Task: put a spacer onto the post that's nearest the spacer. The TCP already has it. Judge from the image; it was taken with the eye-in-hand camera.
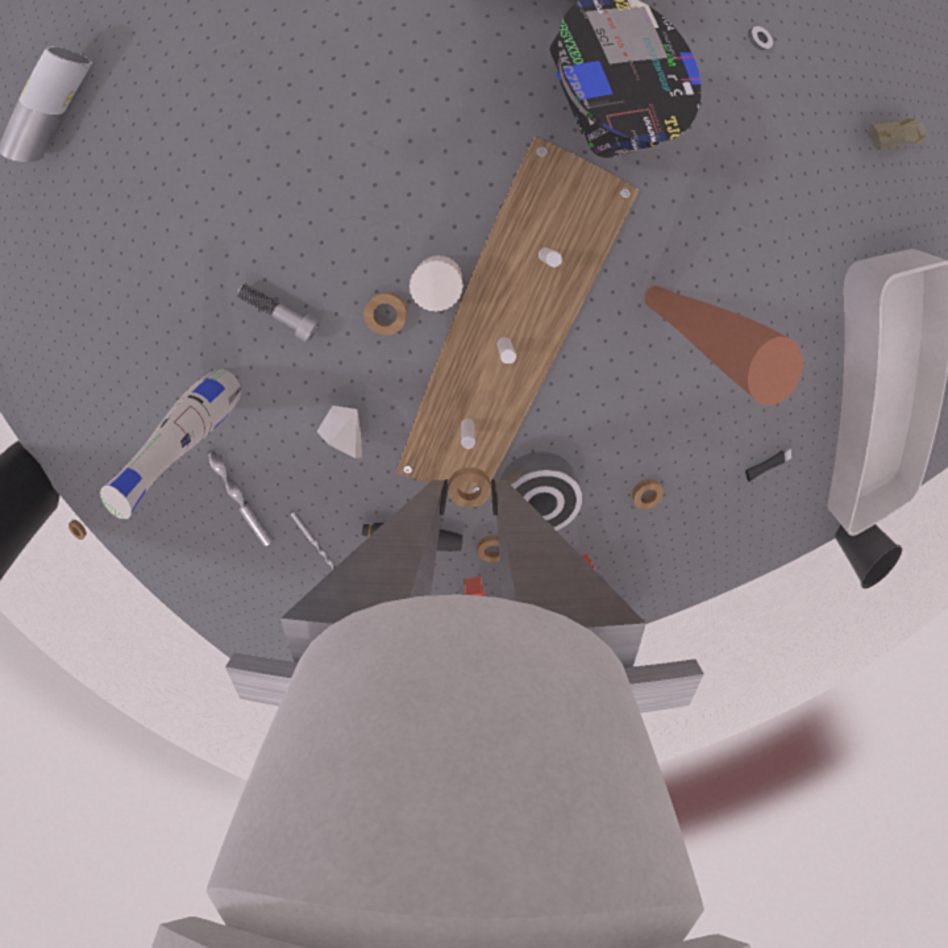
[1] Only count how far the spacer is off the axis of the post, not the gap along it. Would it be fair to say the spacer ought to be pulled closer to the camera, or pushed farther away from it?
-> pulled

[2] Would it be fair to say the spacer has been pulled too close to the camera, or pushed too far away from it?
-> pushed

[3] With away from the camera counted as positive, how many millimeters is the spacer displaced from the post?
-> 15 mm
